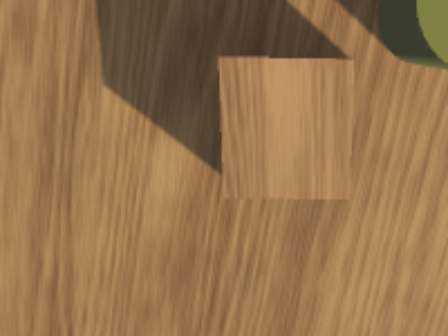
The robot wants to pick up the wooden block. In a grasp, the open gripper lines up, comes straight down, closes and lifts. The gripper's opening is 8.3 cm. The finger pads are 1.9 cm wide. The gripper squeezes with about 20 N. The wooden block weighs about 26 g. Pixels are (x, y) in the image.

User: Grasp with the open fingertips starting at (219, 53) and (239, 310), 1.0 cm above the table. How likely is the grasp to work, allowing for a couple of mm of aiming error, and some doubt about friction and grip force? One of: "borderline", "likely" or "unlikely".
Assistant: borderline
